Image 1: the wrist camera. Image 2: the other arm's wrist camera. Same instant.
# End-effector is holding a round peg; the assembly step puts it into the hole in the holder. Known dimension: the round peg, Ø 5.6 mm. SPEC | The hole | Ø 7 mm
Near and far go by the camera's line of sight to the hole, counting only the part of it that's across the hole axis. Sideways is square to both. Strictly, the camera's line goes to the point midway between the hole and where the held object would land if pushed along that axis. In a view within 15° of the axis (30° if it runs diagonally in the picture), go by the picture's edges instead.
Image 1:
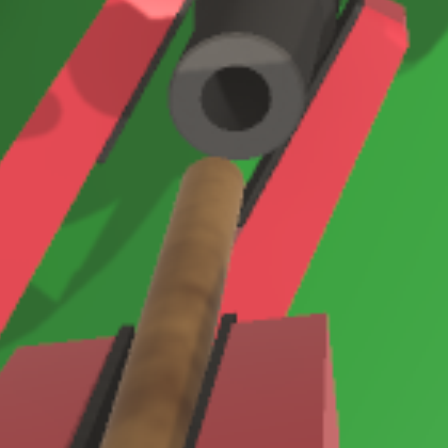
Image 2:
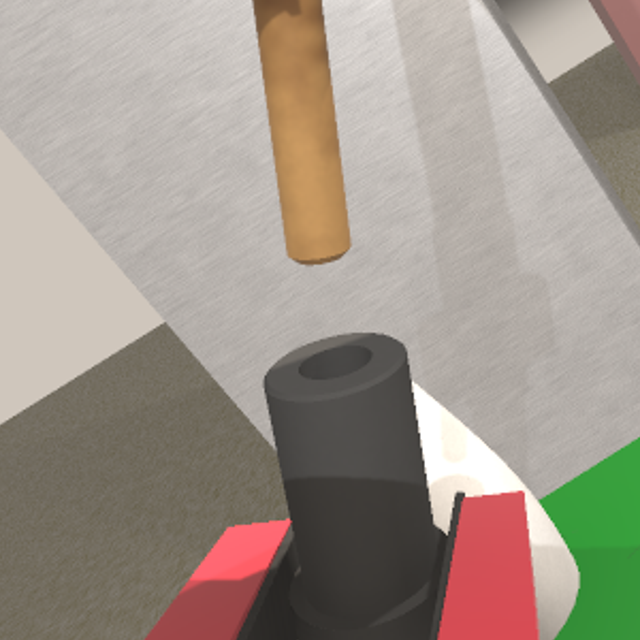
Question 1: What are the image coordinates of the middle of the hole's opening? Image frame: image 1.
(236, 98)
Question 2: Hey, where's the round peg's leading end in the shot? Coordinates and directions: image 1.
(213, 182)
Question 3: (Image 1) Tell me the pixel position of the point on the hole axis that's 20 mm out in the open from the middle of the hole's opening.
(202, 192)
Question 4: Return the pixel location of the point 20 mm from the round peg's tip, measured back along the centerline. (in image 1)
(184, 297)
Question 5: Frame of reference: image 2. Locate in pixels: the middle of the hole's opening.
(335, 361)
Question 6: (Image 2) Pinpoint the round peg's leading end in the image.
(320, 257)
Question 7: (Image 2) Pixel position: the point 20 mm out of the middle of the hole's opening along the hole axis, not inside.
(300, 165)
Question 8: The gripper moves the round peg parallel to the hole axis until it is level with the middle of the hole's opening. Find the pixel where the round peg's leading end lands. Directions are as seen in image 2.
(341, 374)
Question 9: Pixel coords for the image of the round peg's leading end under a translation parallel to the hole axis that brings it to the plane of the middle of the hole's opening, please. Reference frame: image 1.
(232, 127)
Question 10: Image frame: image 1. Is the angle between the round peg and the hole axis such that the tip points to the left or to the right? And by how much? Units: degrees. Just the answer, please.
2 degrees left
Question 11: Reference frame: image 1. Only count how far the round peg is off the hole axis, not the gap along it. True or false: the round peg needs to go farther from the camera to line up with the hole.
False
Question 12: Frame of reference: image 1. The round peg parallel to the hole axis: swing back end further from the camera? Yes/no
Yes
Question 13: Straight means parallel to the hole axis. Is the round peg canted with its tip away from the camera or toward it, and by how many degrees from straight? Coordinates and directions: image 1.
Tip away from the camera, 2°
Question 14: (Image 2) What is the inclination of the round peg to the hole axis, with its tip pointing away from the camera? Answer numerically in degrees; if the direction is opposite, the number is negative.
-2
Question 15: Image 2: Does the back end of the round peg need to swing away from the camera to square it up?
No
